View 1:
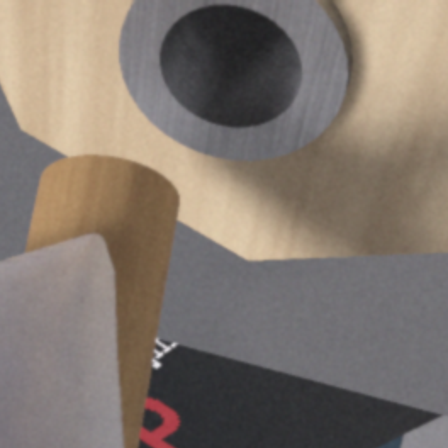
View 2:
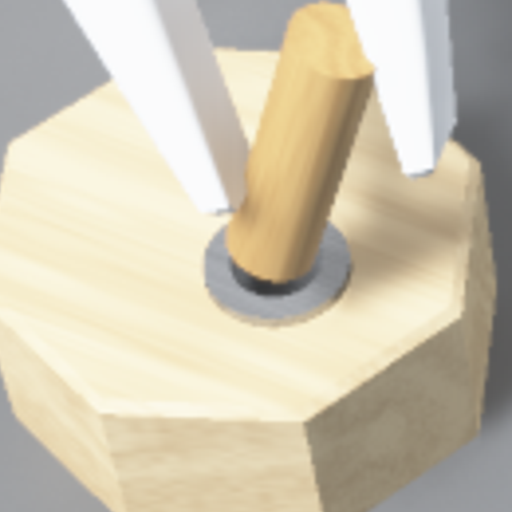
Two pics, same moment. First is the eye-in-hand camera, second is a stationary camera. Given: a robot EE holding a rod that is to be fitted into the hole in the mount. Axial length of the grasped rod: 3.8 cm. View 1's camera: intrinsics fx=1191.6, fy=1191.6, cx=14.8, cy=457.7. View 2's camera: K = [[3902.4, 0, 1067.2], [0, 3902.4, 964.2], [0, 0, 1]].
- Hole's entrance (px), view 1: [229, 68]
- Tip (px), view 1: [109, 193]
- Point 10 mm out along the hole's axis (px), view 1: [196, 149]
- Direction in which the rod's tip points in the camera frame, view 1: [0.19, -0.94, 0.27]
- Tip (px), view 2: [271, 244]
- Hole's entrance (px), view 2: [276, 261]
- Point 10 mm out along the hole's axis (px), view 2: [265, 209]
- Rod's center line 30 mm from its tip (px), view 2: [321, 87]
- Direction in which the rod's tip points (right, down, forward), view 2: [-0.36, 0.47, 0.80]
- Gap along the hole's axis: 12.0 mm
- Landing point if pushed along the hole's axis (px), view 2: [284, 307]
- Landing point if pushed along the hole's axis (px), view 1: [152, 97]
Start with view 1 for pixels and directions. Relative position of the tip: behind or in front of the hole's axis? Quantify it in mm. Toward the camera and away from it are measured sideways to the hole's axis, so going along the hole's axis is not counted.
Behind, 5.8 mm
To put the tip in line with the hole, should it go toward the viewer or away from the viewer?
Toward
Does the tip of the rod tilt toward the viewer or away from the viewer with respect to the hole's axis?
Toward
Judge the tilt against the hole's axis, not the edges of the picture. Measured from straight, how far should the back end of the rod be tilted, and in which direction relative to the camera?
15°, toward the camera
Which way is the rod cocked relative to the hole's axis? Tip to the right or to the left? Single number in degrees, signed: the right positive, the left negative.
-12
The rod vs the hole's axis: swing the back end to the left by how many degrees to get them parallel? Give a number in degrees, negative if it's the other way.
12
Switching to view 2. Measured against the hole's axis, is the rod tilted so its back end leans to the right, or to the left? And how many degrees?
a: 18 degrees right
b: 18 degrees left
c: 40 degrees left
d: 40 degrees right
a
